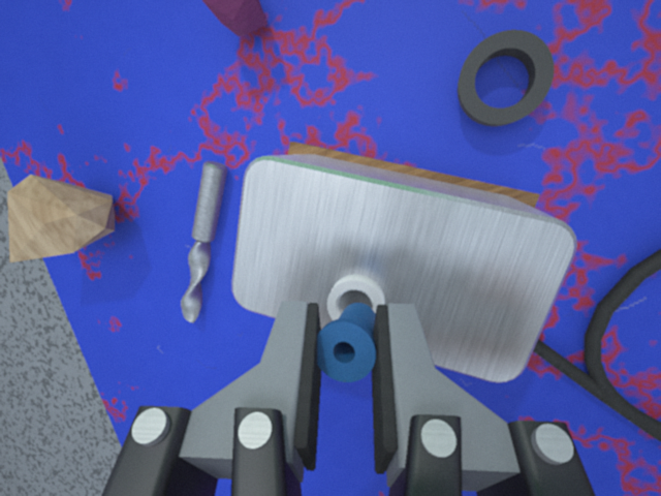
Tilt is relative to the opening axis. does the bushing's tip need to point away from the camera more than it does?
no
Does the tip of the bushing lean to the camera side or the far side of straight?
It leans to the far side, by 8°.
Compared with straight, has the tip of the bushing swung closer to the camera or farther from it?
farther
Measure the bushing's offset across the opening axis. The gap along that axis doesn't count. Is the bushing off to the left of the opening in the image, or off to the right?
It's off to the right.
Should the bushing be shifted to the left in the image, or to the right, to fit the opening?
It should be shifted to the left.
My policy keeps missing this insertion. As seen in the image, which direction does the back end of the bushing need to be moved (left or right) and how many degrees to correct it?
Right, 3 degrees
